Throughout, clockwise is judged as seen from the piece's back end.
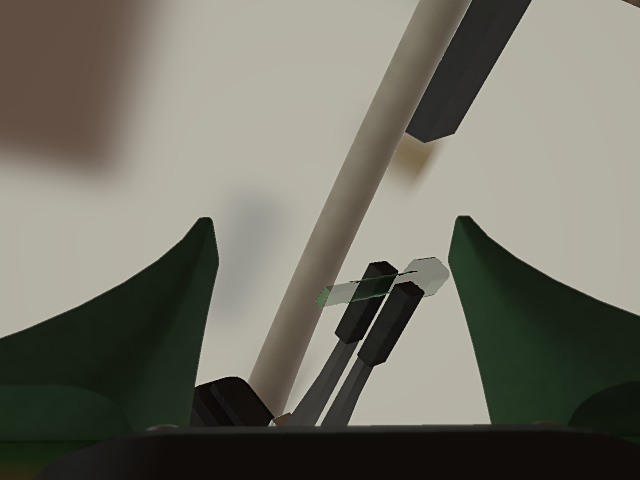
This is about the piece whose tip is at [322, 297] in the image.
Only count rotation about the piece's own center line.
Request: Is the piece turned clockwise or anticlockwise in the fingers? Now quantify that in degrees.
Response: Anticlockwise, 10 degrees
